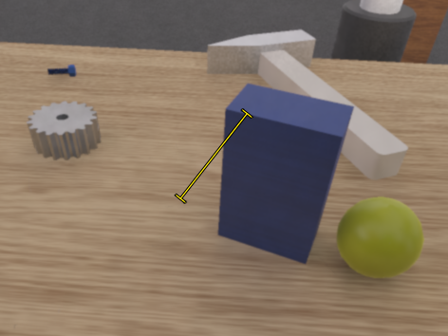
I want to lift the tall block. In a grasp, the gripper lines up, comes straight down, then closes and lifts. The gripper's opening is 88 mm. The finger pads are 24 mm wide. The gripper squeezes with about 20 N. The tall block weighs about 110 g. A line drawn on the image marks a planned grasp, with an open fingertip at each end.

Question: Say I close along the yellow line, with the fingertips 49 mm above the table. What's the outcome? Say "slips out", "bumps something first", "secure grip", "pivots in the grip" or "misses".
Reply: secure grip
